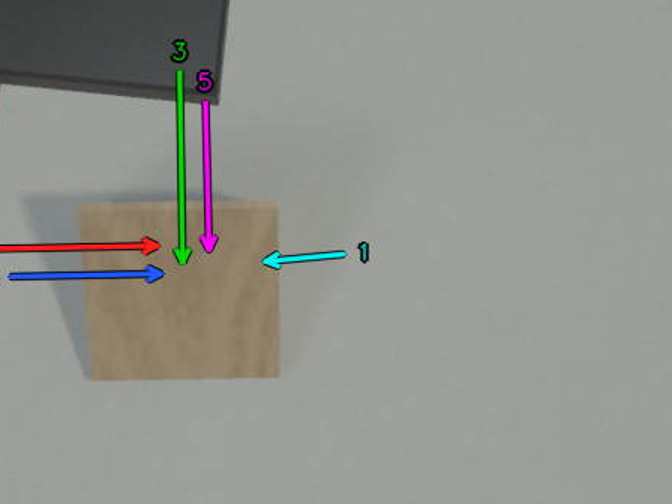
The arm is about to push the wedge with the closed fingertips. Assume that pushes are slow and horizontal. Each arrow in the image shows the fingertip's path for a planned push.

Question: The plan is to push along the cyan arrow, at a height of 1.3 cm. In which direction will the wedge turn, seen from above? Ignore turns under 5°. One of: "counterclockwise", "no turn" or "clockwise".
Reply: no turn

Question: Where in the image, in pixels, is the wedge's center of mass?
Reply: [183, 271]

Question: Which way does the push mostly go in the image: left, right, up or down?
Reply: left

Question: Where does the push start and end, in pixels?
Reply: From [343, 254] to [265, 261]
